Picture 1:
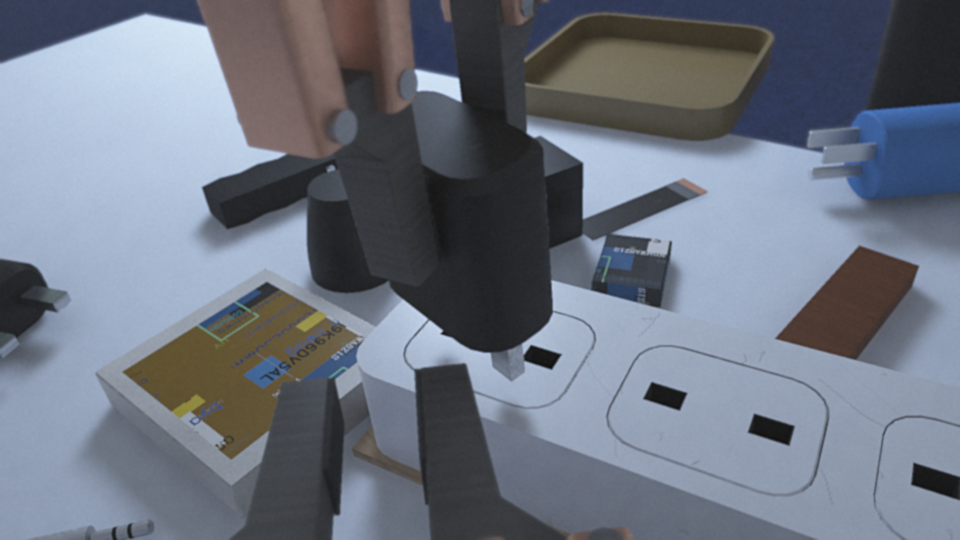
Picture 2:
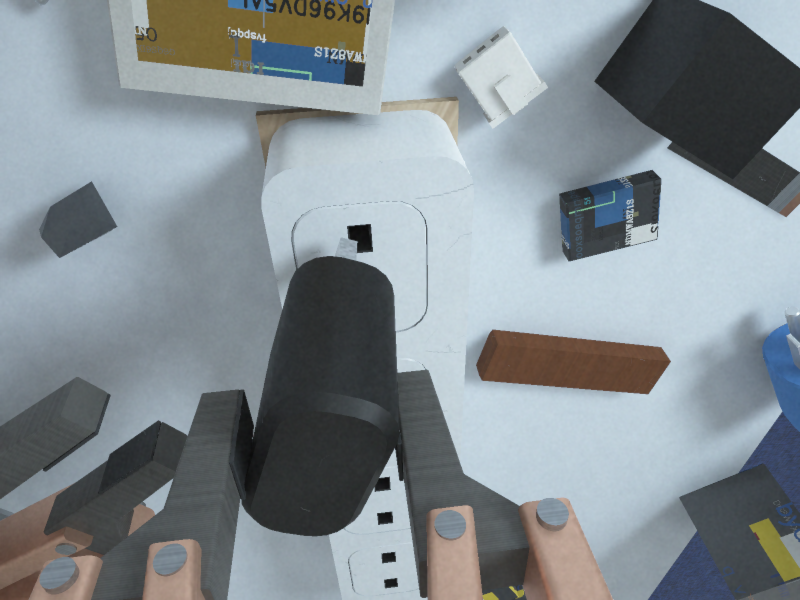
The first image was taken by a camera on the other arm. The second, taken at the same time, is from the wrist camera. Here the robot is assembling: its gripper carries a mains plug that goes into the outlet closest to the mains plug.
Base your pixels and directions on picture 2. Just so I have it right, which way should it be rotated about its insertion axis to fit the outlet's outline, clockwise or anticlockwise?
Anticlockwise

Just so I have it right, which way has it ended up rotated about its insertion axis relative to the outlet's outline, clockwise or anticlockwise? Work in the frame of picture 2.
Clockwise

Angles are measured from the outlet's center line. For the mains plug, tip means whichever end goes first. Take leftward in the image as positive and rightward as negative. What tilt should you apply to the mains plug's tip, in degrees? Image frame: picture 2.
5°

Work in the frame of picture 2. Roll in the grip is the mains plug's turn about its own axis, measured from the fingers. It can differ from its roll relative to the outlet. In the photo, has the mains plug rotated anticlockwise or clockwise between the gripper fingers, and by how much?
It has rotated 21° clockwise between the fingers.

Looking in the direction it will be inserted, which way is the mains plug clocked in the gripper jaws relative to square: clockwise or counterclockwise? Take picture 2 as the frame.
Clockwise

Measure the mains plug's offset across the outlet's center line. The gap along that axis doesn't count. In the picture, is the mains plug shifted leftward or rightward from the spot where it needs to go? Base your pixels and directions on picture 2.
It's shifted leftward.

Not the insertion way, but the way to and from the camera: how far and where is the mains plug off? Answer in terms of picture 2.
1.5 mm too close to the camera

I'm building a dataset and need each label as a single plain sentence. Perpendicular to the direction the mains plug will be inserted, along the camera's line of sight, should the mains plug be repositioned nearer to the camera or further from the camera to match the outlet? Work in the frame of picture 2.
It should be repositioned further from the camera.
